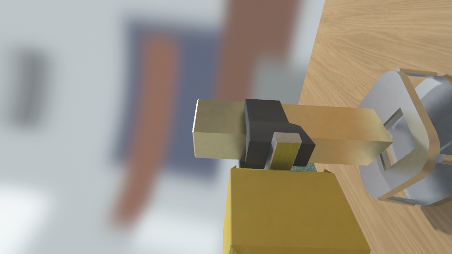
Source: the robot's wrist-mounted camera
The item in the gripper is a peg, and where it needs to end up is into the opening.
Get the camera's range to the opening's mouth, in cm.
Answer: 18.6 cm

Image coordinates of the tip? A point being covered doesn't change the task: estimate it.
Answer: (371, 137)

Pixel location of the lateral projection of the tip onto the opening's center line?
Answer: (379, 138)

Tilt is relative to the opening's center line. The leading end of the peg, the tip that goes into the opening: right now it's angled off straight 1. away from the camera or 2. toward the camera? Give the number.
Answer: 1

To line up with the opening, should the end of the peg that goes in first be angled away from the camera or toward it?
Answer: toward

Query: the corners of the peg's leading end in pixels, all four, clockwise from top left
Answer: (374, 110), (393, 141), (369, 164), (354, 134)

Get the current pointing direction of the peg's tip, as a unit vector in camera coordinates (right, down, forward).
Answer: [1.00, 0.05, 0.03]

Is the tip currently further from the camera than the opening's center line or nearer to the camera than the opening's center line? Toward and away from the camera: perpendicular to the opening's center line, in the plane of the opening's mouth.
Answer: Further

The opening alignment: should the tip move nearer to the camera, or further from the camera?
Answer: Nearer

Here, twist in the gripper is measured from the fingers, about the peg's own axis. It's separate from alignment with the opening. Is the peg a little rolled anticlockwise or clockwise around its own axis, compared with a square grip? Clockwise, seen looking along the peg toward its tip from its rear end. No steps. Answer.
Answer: Clockwise

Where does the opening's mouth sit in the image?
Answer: (392, 139)

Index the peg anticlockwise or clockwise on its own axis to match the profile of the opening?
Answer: Clockwise

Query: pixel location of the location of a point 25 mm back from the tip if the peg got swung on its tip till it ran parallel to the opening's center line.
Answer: (336, 132)

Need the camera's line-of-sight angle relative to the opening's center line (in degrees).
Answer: 58°

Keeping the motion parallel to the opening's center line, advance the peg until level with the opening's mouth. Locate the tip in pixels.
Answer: (383, 139)
